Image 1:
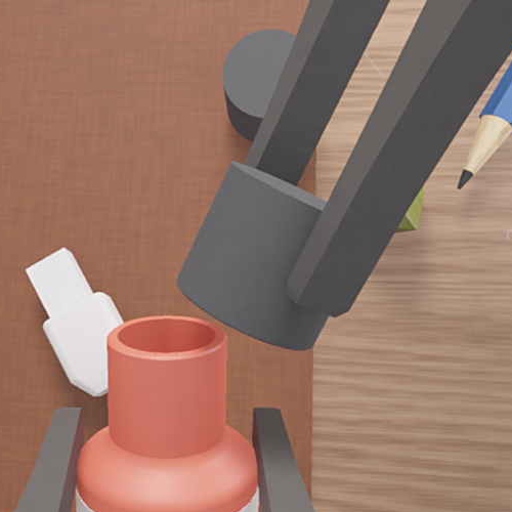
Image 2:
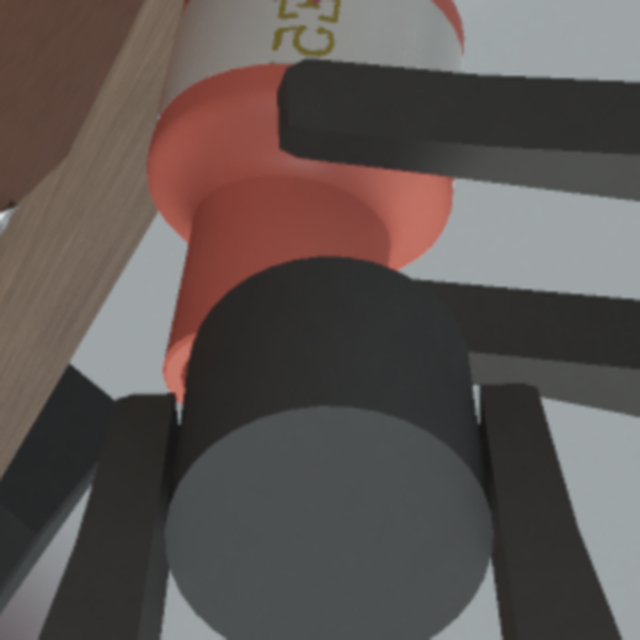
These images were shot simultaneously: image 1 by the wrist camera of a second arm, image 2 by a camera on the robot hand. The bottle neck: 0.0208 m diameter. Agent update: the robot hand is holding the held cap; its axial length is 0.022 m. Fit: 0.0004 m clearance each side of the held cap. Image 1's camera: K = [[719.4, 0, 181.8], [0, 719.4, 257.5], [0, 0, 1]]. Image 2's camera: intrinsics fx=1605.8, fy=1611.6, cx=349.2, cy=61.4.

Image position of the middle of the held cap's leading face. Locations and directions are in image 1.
(244, 311)
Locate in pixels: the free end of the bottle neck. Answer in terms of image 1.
(166, 334)
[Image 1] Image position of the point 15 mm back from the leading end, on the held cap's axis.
(284, 231)
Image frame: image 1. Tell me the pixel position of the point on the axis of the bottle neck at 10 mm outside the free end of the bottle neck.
(166, 279)
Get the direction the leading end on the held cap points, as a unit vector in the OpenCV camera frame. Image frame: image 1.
[-0.41, 0.89, 0.22]
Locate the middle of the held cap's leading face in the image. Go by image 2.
(329, 376)
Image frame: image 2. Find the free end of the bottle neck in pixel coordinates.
(268, 388)
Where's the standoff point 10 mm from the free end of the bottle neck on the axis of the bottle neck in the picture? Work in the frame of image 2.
(253, 482)
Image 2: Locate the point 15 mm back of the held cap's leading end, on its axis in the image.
(329, 486)
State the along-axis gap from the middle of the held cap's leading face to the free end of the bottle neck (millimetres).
5.2 mm
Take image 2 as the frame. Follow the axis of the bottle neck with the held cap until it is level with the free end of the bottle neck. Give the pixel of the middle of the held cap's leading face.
(335, 327)
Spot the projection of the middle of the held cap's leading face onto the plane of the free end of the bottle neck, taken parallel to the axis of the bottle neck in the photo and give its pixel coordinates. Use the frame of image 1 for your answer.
(243, 341)
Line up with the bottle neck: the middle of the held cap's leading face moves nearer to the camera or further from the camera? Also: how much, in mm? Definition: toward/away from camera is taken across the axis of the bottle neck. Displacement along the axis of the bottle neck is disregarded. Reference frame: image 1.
Further, 2.7 mm
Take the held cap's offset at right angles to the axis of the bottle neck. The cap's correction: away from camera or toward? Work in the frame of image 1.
Away from the camera.
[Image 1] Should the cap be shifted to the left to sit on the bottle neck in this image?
Yes
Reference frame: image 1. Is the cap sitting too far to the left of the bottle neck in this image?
No
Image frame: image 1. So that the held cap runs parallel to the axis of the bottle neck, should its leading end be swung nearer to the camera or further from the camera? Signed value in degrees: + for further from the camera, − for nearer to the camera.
1
